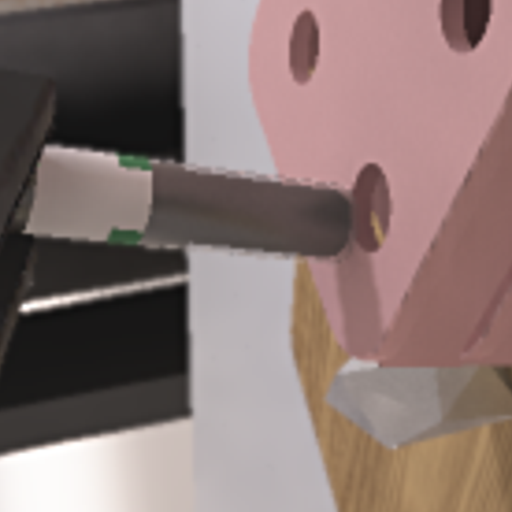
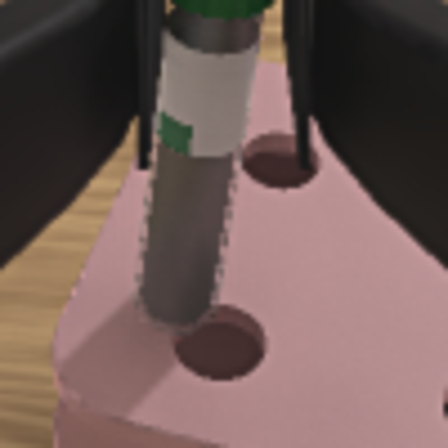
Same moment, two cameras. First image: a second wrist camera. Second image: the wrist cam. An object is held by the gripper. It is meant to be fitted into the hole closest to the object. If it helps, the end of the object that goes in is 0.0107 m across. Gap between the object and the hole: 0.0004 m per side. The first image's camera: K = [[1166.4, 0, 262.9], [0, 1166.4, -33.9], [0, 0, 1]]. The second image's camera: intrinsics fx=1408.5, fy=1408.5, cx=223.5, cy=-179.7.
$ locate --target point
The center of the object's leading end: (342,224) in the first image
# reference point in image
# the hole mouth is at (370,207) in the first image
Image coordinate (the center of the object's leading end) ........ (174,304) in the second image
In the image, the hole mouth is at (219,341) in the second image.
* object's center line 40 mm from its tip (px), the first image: (49,190)
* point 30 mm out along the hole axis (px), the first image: (146,199)
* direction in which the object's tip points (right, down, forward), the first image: [0.92, 0.18, 0.34]
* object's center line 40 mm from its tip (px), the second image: (211,45)
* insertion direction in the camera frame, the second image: [-0.05, 0.87, 0.49]
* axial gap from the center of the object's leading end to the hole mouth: 1 mm
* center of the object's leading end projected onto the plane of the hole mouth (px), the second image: (174,307)
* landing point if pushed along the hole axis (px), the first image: (346,224)
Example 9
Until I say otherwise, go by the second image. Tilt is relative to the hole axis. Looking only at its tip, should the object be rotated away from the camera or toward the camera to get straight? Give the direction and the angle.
Away from the camera, 2°
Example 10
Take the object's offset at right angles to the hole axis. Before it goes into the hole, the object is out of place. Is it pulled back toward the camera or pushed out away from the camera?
Pushed out
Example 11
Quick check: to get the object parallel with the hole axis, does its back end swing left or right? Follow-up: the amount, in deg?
left, 4°
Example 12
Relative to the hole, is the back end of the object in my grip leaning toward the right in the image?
Yes
